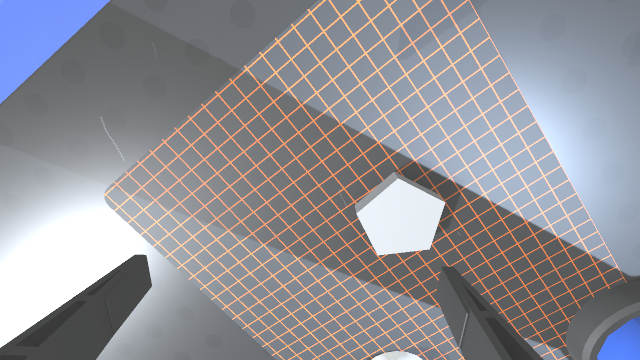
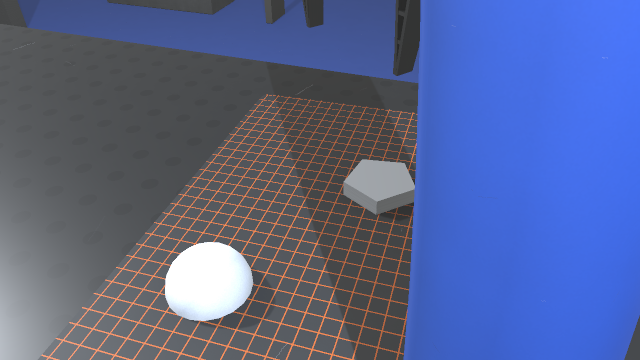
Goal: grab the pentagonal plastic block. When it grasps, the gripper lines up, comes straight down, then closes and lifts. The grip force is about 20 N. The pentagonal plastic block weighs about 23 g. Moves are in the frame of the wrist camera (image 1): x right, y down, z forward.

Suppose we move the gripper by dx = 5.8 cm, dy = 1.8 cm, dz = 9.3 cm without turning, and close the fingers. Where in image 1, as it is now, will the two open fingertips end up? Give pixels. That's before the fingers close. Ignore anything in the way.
(310, 258) and (474, 264)

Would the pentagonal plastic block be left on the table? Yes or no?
Yes

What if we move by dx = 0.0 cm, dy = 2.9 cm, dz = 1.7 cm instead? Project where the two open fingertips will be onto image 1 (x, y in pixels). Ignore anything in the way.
(170, 326) and (423, 336)

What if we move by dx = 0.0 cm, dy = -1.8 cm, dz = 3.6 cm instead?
(188, 213) and (410, 221)

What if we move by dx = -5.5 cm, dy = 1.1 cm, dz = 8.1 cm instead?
(130, 252) and (302, 259)

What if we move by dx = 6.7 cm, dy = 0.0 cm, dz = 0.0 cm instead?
(327, 270) and (617, 281)
